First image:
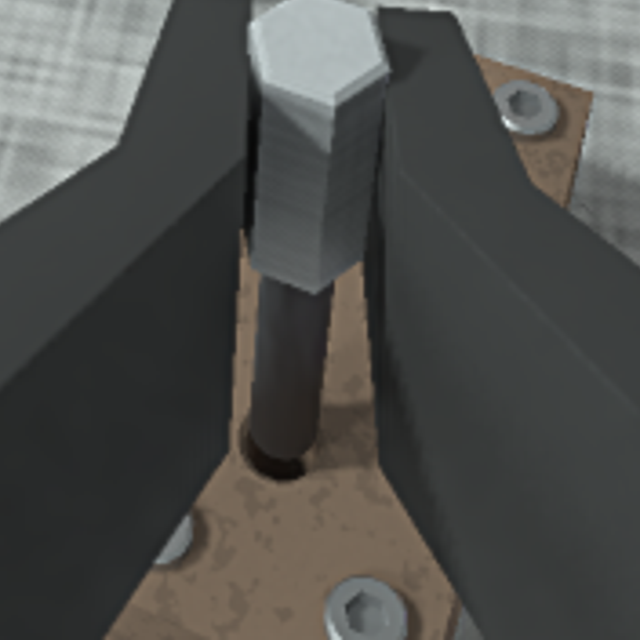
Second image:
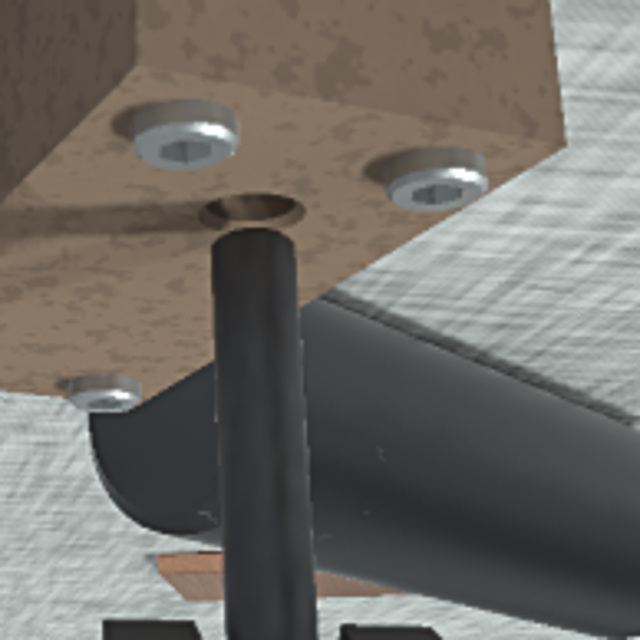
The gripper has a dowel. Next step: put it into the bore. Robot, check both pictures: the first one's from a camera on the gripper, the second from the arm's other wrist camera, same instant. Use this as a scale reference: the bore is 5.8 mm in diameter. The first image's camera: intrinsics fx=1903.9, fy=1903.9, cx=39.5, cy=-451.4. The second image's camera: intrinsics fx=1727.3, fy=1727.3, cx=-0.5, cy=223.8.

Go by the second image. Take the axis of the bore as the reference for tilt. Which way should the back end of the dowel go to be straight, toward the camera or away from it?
Away from the camera, by 2°.
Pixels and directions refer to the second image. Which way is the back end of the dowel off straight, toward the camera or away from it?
Toward the camera, by 2°.
